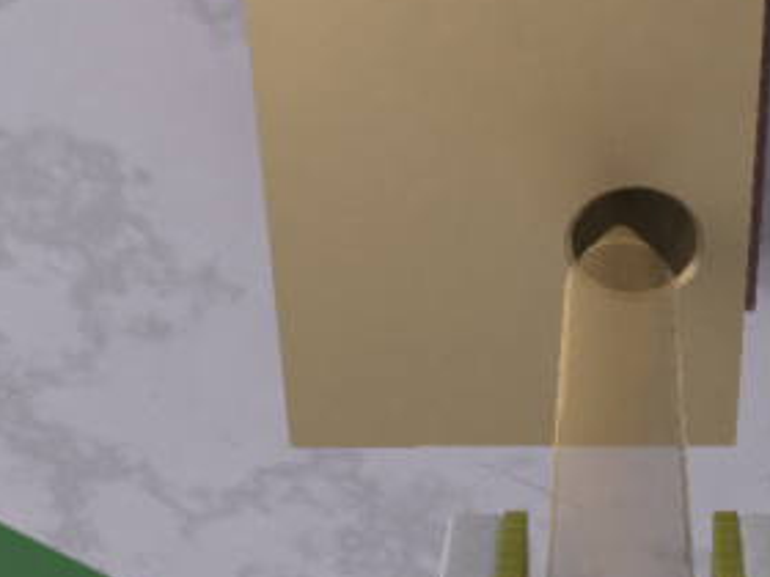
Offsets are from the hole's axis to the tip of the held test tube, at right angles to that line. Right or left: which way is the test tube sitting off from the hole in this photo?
left
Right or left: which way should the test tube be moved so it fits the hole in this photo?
right
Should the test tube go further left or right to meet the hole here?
right
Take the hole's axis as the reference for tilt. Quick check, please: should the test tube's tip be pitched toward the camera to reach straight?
Yes
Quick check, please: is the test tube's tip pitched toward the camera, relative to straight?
No
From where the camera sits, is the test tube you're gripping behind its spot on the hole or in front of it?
In front
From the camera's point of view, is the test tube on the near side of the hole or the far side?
The near side.
